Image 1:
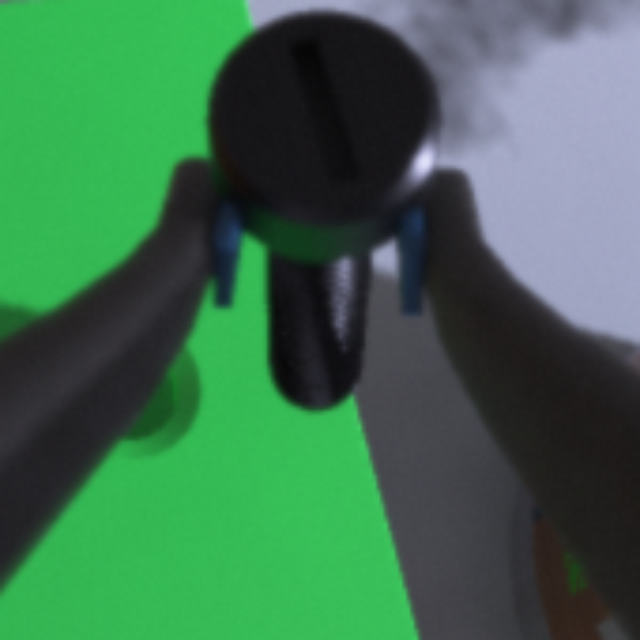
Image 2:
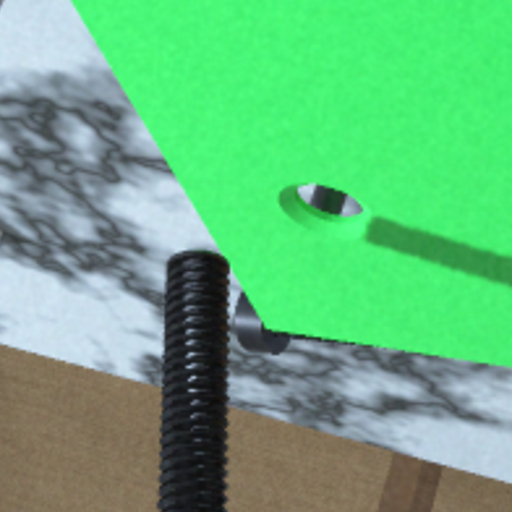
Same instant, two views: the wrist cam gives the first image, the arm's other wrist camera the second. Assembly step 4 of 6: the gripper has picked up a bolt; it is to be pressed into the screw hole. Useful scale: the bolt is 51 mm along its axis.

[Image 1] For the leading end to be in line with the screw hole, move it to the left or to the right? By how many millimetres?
left, 13 mm
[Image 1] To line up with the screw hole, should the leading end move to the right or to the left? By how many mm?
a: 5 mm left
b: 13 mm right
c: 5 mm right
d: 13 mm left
d
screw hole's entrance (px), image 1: [130, 384]
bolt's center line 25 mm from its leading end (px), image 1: [318, 257]
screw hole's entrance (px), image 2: [326, 211]
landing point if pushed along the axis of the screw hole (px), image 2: [227, 183]
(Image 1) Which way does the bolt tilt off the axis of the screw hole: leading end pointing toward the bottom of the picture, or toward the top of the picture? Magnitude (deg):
down, 0.4 degrees
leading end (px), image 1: [315, 366]
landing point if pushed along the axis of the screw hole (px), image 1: [273, 406]
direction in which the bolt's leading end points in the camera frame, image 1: [0.02, 0.53, 0.85]
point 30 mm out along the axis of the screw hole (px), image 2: [252, 434]
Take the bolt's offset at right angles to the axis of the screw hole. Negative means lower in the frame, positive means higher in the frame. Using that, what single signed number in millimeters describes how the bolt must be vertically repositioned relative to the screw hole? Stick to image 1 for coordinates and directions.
+1 mm
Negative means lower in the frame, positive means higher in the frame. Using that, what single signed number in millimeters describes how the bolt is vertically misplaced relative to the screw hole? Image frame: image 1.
-1 mm
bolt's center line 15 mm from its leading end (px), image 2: [195, 379]
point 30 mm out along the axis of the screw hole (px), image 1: [230, 266]
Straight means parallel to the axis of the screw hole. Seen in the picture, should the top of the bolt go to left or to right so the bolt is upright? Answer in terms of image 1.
right
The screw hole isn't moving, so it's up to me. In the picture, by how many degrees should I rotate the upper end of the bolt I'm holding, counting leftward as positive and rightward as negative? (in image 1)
-17.6°
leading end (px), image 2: [198, 262]
